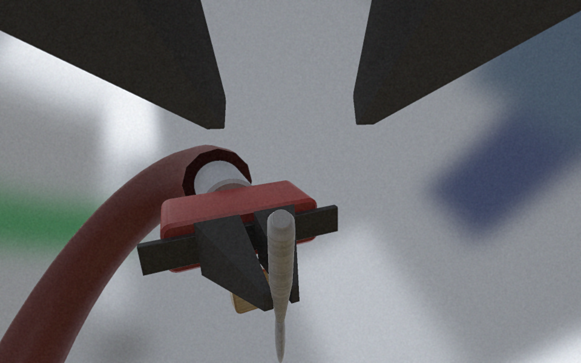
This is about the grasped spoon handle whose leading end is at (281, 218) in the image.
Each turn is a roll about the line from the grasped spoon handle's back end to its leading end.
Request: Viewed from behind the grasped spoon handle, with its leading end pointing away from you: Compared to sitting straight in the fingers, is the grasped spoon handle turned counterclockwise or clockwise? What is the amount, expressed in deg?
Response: counterclockwise, 17°
